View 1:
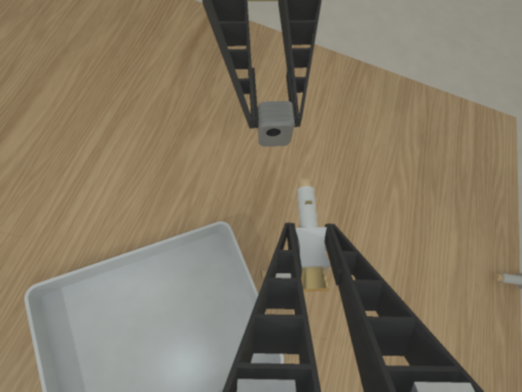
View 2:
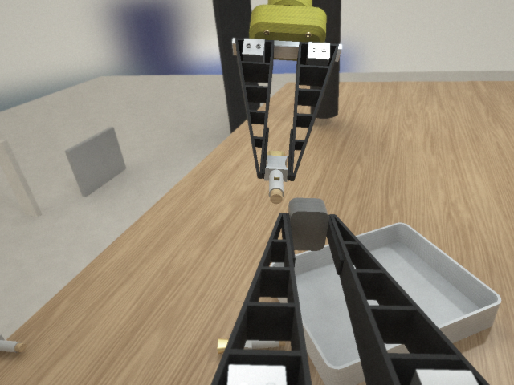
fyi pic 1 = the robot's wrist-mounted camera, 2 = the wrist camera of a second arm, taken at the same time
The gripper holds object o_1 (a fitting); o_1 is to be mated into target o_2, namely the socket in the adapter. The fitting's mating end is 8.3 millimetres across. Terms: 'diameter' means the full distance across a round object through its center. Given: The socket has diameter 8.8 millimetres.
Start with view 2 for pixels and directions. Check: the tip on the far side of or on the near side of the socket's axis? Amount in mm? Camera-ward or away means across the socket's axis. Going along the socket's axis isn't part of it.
far side, 7 mm
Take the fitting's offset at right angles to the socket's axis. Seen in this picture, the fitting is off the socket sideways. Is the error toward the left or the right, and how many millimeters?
Toward the left, 19 mm
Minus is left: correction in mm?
19 mm
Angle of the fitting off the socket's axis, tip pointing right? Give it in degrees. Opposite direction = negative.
-3
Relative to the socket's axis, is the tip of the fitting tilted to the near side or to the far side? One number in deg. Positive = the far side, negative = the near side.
3
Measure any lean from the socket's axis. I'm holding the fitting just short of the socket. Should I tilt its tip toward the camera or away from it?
Toward the camera.
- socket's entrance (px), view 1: [273, 132]
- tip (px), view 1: [304, 181]
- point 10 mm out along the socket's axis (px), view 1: [274, 147]
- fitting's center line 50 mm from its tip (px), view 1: [312, 264]
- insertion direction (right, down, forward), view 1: [-0.06, -0.92, 0.38]
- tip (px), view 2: [276, 199]
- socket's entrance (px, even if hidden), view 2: [309, 208]
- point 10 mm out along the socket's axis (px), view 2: [307, 200]
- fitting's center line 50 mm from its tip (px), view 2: [276, 163]
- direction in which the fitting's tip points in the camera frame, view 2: [-0.04, 0.55, -0.84]
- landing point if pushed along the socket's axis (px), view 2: [278, 223]
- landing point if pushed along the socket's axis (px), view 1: [299, 140]
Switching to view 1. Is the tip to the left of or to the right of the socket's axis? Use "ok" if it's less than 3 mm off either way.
right
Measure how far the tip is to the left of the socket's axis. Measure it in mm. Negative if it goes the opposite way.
-15
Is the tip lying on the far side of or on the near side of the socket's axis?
far side
